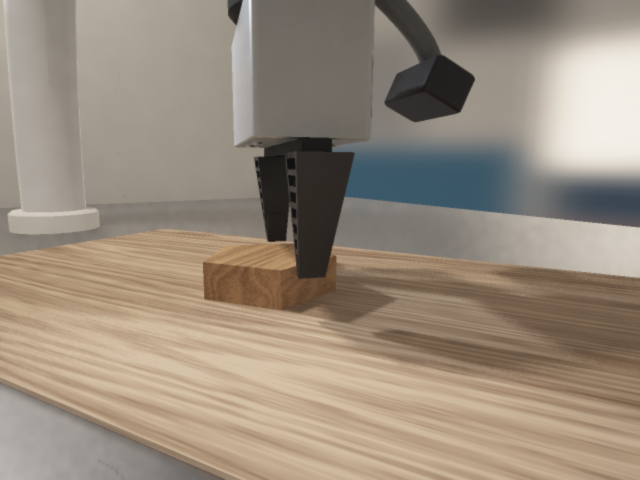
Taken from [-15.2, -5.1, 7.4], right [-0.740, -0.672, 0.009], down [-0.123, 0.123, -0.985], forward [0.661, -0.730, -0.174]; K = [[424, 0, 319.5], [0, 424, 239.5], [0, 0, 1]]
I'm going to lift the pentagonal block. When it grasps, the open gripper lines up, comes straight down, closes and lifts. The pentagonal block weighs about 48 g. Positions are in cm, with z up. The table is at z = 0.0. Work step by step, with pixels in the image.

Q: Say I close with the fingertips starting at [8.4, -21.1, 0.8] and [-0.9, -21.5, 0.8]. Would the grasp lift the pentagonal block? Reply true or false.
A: Open fingertips: [219, 263] and [327, 290]
Their height above the table: 0.8 cm
Way in: clear.
The fingers overlap it by 1.3 cm from their tips.
Width at the pads: 7.1 cm
Once gripped, the pads press on it head-on.
Weight: about 48 g
Center of mass: [269, 271], 0.3 cm horizontally from the middle of where it's gripped
The pads can hold that.
Answer: true
